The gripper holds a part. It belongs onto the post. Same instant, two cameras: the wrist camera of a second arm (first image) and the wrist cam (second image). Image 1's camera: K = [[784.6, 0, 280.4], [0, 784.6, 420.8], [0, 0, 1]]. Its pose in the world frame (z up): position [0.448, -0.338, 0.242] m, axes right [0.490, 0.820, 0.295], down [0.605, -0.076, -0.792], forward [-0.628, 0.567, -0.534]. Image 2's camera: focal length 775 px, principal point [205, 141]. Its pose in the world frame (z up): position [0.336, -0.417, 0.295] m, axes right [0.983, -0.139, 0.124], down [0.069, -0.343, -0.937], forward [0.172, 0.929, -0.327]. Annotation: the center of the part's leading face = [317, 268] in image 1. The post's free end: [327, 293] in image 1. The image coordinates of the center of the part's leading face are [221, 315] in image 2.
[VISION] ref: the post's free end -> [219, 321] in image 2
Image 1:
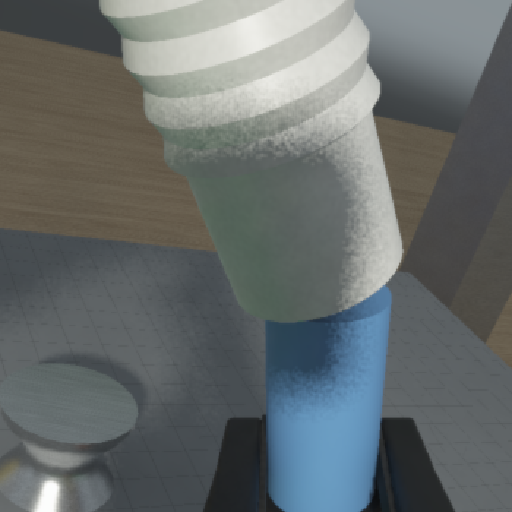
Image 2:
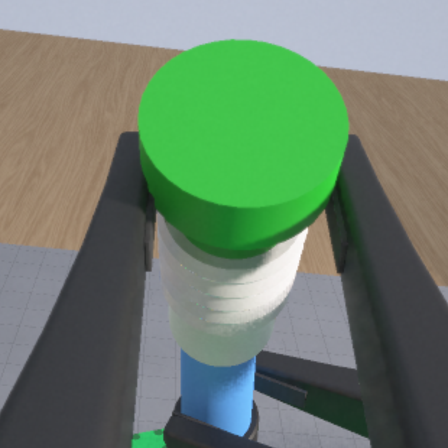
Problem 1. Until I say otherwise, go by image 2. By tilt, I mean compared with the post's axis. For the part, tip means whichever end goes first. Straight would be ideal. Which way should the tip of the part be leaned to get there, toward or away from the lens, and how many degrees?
Toward the lens, 19°
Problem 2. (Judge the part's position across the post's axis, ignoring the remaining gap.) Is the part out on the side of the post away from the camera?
No
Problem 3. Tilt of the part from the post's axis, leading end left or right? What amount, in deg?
2 degrees left
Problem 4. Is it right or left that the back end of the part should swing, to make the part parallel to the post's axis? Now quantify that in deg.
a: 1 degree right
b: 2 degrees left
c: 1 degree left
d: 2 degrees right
b
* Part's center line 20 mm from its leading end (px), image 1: [273, 129]
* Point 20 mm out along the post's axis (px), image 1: [333, 146]
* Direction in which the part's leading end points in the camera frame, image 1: [0.29, 0.70, 0.66]
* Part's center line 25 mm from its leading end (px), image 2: [227, 263]
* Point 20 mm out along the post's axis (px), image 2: [221, 256]
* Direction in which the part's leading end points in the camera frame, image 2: [-0.03, 0.58, 0.81]
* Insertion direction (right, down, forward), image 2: [-0.01, 0.82, 0.58]
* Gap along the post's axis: 4.2 mm
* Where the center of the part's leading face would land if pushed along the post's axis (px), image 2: [221, 328]
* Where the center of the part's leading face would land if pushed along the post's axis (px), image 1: [316, 297]
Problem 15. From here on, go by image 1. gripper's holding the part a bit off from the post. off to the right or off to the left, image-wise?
to the left
